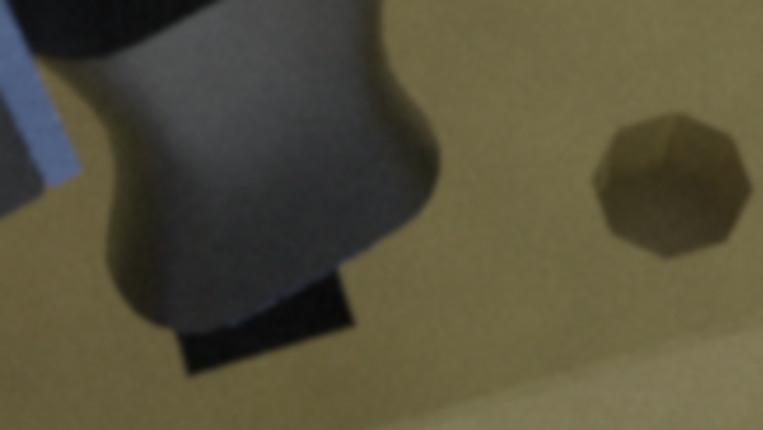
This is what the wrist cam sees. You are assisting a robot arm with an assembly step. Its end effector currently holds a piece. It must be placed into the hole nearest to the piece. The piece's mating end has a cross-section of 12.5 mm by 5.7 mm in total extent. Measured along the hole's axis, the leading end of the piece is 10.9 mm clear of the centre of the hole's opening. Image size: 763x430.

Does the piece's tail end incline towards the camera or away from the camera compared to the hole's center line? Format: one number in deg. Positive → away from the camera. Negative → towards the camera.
0
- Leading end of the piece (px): (284, 257)
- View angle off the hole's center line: 19 deg
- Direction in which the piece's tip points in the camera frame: [0.10, 0.26, 0.96]
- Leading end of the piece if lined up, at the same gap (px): (246, 265)
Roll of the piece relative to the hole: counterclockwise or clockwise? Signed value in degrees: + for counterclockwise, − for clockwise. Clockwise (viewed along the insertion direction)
+13
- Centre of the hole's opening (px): (259, 310)
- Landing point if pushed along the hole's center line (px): (295, 303)
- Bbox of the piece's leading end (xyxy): [198, 190, 371, 325]
